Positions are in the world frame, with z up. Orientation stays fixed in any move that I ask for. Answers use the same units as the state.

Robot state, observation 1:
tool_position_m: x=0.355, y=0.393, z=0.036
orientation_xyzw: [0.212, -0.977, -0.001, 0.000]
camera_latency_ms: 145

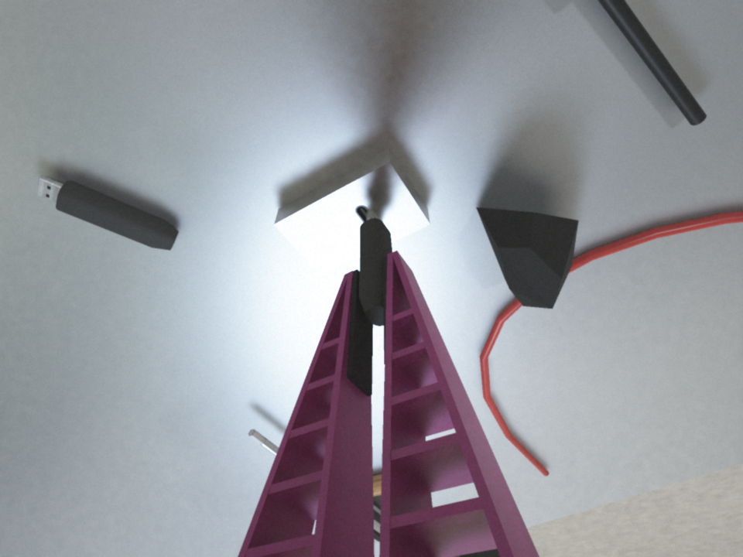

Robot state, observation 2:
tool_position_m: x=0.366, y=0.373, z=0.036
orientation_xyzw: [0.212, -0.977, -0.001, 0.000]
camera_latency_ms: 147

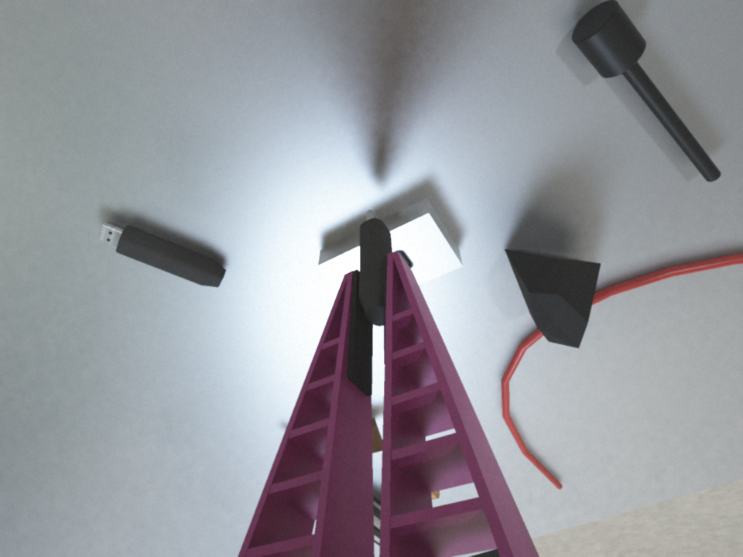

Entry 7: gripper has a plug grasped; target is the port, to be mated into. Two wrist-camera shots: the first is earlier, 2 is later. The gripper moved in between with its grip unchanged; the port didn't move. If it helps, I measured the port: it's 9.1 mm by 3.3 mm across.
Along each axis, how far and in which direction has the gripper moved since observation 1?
x=0.011, y=-0.020, z=0.000
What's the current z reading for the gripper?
0.036
